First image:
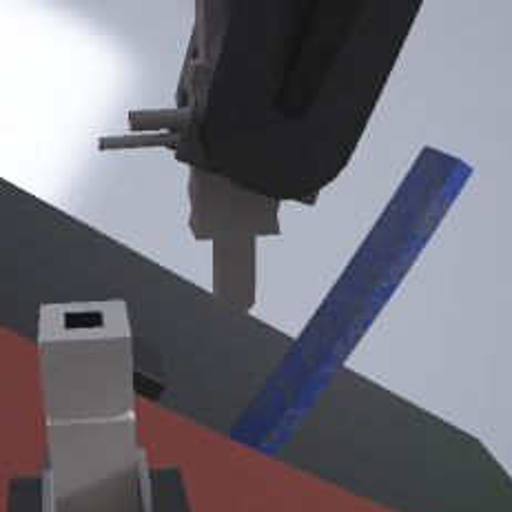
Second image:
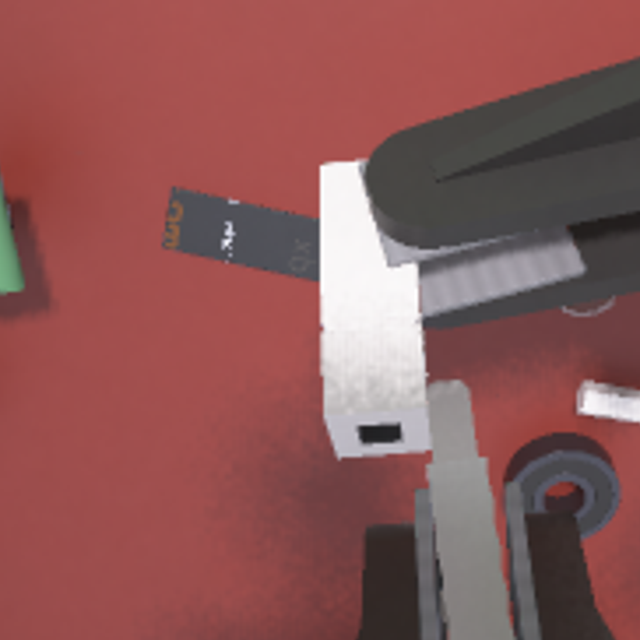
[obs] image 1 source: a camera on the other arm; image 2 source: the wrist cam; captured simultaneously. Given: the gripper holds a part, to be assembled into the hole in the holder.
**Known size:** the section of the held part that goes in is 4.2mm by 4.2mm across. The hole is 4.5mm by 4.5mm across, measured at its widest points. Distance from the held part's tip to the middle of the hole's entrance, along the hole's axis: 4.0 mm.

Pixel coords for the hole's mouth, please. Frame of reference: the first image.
[83, 319]
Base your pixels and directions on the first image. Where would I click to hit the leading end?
[233, 307]
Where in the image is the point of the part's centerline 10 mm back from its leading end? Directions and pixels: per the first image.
[233, 226]
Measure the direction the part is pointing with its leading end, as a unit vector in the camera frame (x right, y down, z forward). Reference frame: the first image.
[0.04, 0.93, 0.35]
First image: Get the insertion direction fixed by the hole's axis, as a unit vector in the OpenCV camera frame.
[0.01, 0.95, 0.32]
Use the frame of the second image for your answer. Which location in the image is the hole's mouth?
[380, 434]
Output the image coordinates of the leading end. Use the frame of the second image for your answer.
[446, 387]
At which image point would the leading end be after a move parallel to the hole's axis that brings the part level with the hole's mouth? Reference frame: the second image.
[442, 352]
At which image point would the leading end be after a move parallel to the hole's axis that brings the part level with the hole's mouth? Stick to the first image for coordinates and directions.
[232, 337]
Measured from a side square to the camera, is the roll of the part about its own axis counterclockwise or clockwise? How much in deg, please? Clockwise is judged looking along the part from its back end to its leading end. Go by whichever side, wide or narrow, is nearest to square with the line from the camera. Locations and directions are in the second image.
Can't tell exactly from this view: somewhere between 24 degrees clockwise and 15 degrees counterclockwise. A closer look or another angle would help.
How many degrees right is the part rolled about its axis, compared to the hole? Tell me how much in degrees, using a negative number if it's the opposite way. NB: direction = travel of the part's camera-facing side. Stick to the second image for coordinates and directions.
1
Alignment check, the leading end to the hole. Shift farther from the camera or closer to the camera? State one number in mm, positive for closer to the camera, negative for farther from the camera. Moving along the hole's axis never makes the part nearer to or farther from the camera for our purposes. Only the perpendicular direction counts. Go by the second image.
-17.9
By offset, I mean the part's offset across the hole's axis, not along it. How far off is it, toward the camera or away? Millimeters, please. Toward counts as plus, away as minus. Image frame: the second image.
+17.9 mm
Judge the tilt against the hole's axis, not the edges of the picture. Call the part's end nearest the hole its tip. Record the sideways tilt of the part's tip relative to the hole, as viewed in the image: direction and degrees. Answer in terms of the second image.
Left, 2°
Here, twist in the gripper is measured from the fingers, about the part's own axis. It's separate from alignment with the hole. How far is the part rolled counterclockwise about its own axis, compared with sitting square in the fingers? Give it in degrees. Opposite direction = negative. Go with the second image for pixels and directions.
-1
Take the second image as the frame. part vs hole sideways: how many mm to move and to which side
7.3 mm, left
